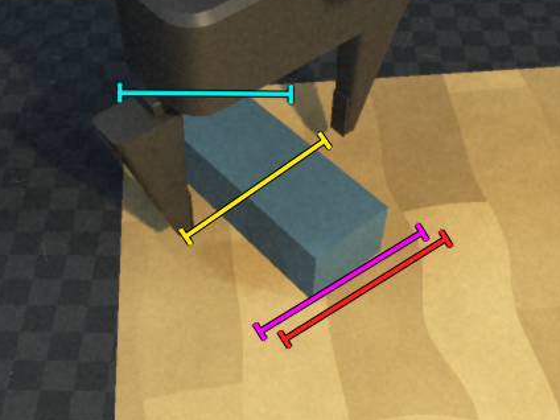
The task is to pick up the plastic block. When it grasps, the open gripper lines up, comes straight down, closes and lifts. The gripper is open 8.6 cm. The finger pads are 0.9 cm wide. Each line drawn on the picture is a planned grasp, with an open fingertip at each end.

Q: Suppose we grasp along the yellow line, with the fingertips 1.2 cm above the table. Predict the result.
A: It's held firmly, and lifts cleanly.
